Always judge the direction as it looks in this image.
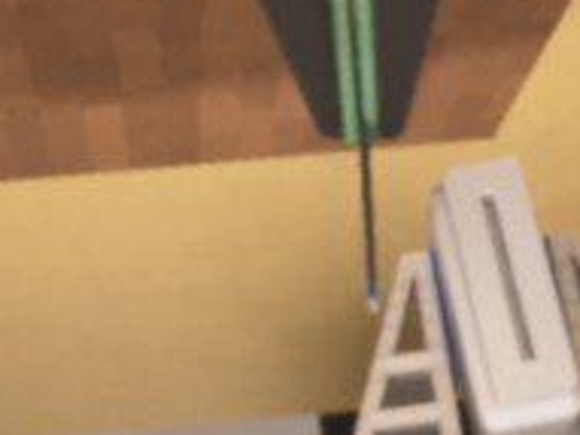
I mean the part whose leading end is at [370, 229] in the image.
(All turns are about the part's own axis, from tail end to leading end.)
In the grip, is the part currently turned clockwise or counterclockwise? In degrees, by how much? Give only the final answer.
Counterclockwise, 3.2 degrees
